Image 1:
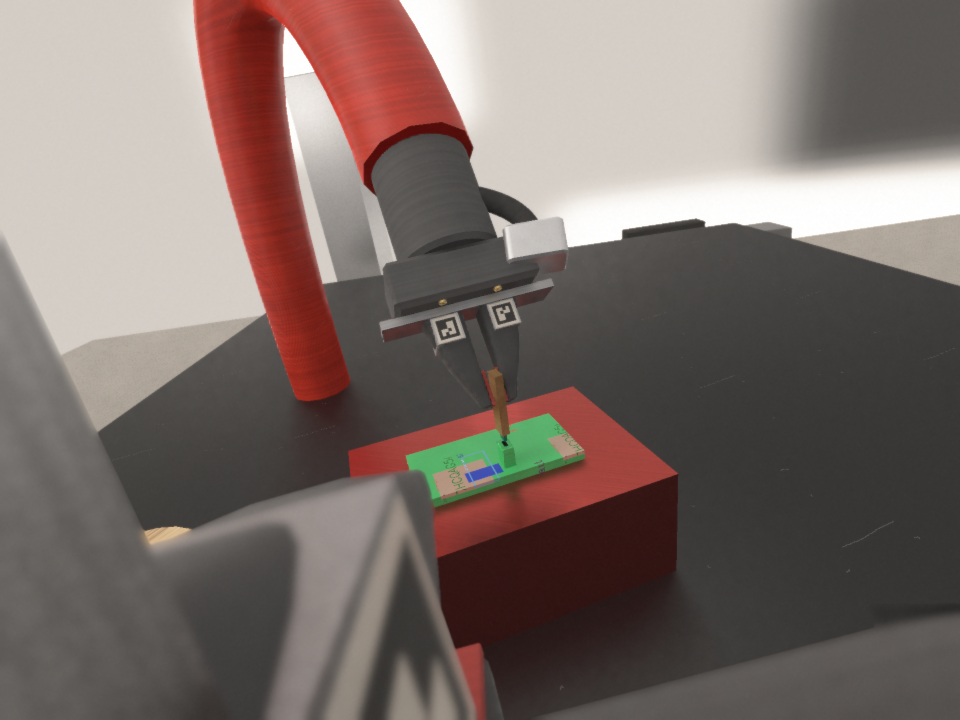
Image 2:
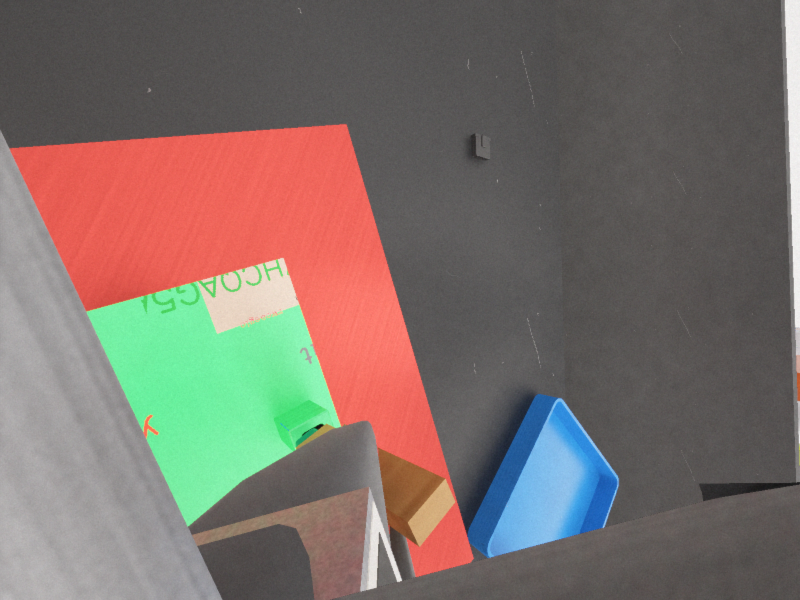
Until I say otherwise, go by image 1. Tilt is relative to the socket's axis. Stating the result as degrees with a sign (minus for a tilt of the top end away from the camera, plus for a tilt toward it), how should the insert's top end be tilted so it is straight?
-5°

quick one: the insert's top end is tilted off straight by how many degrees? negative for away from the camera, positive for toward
+5°

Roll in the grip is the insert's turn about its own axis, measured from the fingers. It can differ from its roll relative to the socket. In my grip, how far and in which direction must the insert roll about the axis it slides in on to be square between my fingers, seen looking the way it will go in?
6° clockwise

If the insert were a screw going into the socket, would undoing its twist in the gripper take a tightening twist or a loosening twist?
It would take a tightening twist of 6 degrees.

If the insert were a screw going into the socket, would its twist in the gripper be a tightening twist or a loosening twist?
It would be a loosening twist of 6 degrees.

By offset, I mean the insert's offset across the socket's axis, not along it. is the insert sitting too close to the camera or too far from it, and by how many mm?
too far from the camera, 3 mm

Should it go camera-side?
Yes.

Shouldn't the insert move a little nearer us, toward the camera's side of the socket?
Yes

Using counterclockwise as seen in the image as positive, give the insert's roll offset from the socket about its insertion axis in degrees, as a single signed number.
7

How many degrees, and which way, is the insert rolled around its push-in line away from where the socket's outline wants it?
7° counterclockwise.

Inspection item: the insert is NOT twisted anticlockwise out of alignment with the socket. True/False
False
